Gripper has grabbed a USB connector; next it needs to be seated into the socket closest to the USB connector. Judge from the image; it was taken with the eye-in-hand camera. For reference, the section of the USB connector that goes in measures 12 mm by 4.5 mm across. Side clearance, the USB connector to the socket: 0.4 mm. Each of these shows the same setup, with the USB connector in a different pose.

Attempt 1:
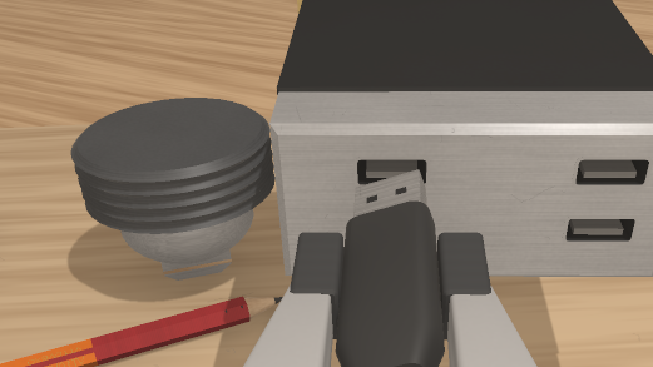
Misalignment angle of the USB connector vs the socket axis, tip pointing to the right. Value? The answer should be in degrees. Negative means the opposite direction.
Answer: 0
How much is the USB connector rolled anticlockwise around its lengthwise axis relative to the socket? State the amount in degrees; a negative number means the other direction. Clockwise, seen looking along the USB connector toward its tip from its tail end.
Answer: 19
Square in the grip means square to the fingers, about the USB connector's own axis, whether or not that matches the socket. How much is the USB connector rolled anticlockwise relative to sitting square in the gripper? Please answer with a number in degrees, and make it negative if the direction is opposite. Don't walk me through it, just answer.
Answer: 19
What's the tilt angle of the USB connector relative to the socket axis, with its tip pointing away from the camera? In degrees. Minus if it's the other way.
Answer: -1

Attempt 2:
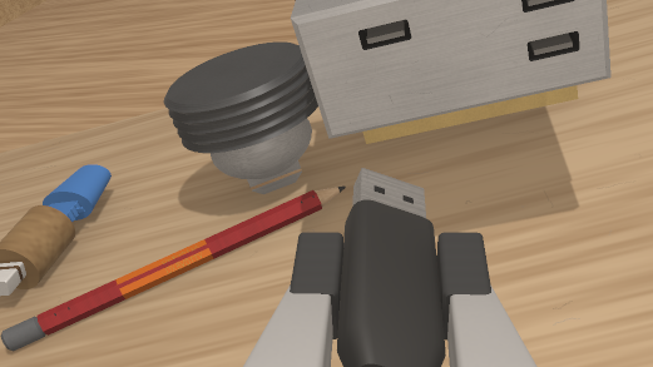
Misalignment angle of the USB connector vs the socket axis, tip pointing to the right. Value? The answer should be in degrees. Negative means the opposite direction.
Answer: -1
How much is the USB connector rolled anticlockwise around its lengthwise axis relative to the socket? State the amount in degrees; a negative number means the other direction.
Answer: -35
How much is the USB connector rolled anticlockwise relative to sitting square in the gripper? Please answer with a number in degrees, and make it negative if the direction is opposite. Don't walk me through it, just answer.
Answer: -22
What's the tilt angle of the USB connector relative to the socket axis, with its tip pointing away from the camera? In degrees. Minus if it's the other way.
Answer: 0
